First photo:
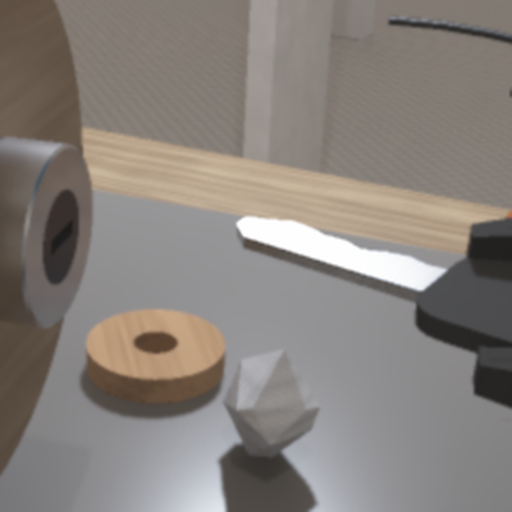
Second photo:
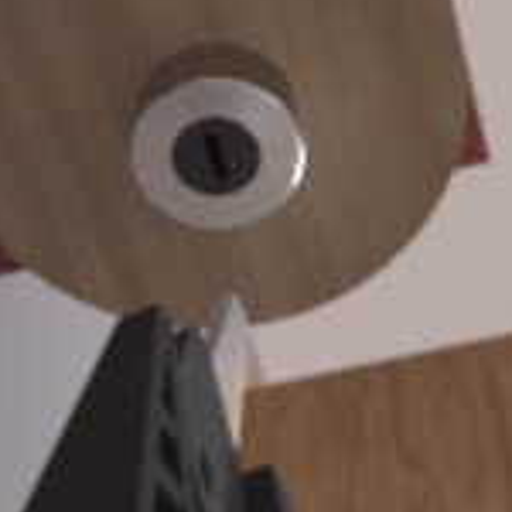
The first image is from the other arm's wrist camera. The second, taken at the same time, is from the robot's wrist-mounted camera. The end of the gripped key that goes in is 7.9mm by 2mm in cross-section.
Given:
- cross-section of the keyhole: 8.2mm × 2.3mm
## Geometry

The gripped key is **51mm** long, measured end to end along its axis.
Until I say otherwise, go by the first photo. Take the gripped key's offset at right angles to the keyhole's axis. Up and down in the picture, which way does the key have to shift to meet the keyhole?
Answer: Down
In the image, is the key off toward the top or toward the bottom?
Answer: Top
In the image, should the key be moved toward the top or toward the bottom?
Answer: Bottom
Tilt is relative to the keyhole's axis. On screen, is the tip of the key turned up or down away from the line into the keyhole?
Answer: up
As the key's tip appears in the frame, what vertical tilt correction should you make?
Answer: Tip tilted down
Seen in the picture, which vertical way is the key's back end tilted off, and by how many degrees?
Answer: Down, 8°
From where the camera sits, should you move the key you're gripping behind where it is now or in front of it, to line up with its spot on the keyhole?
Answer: In front
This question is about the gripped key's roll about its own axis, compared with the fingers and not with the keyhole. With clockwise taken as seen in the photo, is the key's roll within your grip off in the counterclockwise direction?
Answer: No
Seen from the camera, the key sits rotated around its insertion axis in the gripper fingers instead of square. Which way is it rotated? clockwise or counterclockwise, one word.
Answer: clockwise
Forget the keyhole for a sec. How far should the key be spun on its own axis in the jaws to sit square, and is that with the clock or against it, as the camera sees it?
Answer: 11 degrees against the clock
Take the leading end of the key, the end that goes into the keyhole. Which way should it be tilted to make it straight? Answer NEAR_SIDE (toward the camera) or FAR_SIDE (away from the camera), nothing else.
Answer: NEAR_SIDE
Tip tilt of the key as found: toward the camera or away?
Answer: As found, the tip is tilted 19° away from the camera.
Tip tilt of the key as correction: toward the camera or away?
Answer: As correction, the tip should be tilted 19° toward the camera.
